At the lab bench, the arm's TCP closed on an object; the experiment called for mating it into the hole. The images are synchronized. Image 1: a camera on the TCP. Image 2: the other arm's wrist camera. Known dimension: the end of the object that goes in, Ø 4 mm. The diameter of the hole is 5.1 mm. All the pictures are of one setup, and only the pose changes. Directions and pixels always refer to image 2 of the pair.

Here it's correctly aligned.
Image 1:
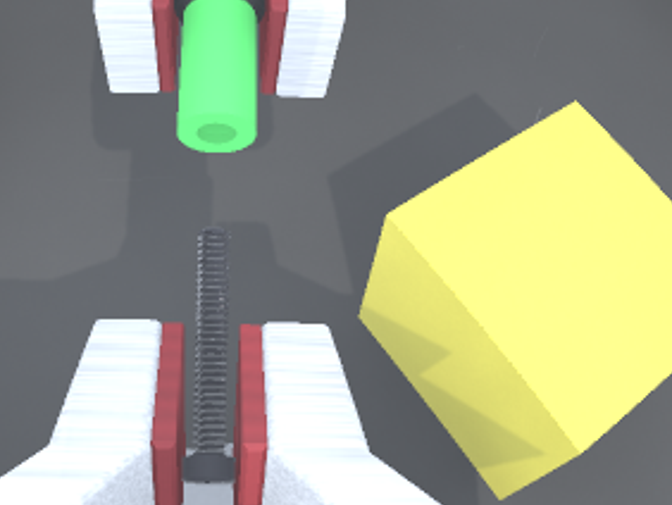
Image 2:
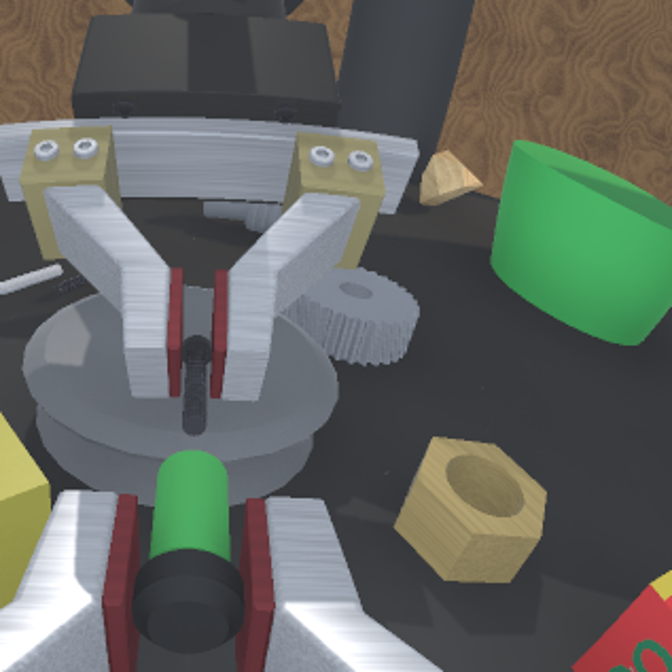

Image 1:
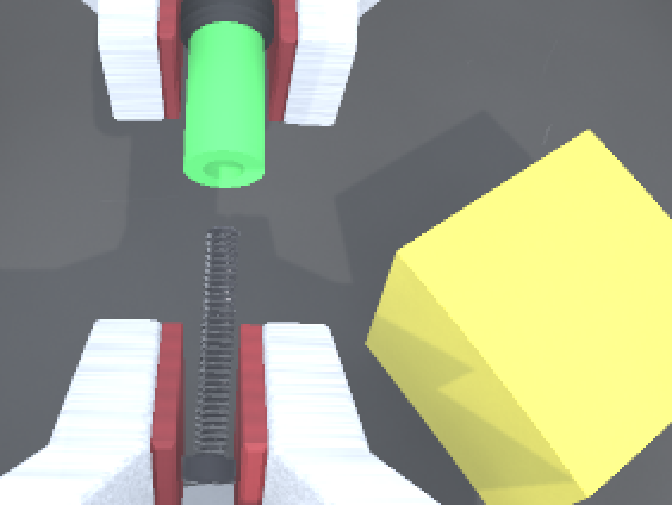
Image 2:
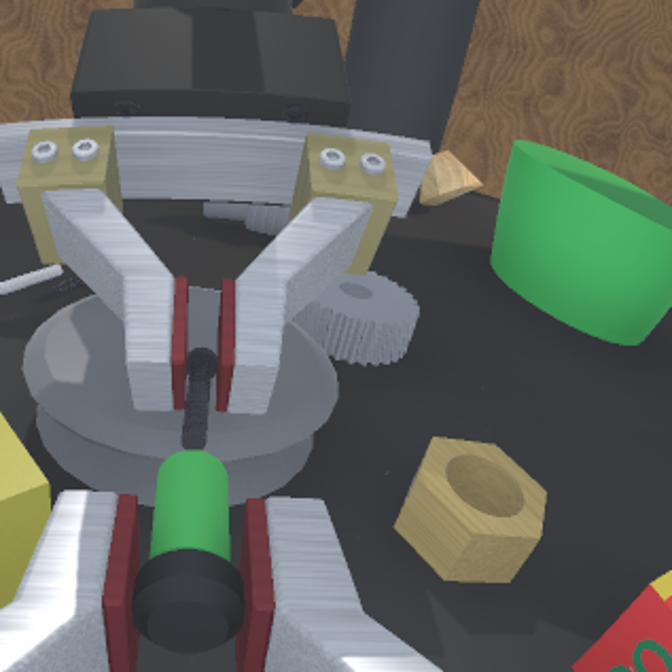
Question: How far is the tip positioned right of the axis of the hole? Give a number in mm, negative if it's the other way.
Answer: 0.0

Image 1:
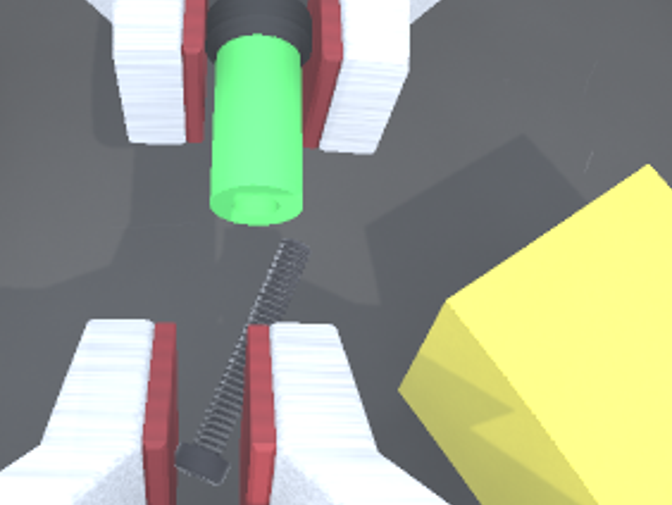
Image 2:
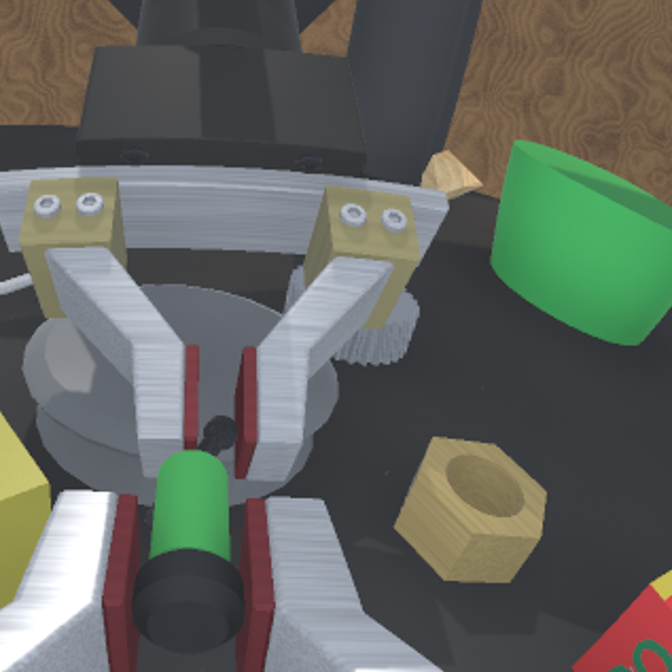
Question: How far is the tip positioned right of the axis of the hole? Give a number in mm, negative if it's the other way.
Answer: -5.0

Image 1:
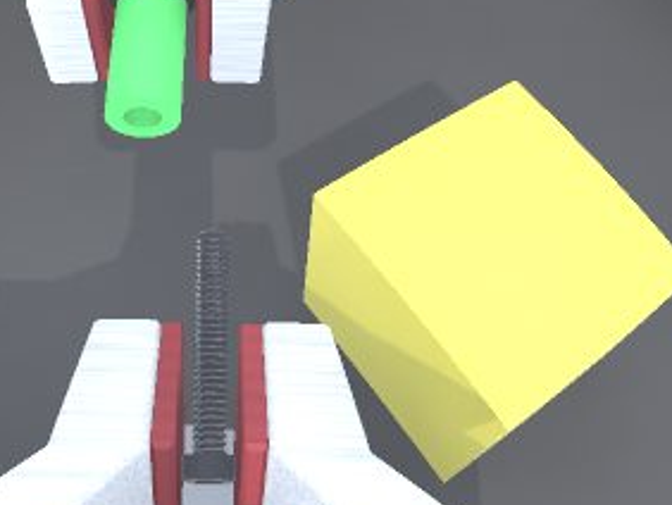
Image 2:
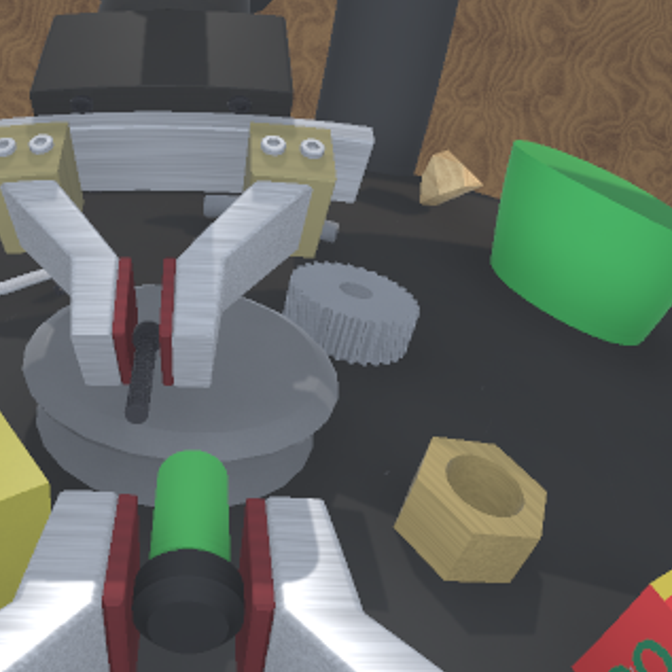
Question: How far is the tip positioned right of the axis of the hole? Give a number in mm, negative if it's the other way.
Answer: -9.5
